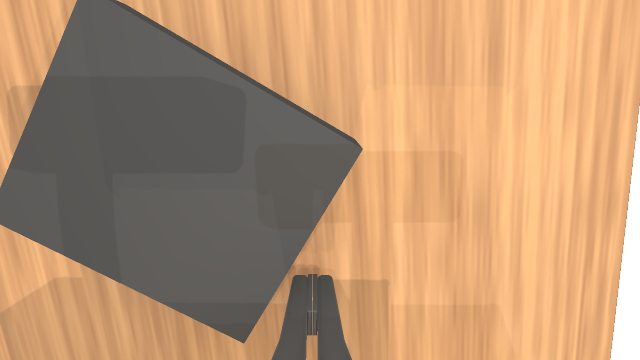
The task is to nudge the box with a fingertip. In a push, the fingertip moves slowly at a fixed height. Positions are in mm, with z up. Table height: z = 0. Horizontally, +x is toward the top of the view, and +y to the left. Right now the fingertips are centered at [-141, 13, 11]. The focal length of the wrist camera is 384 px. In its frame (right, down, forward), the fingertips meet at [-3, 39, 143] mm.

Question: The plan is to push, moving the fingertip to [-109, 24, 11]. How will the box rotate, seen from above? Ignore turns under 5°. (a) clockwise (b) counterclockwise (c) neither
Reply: b

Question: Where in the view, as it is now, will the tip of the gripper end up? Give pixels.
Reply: [280, 202]

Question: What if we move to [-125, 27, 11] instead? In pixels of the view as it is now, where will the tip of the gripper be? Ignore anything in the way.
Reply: [272, 243]
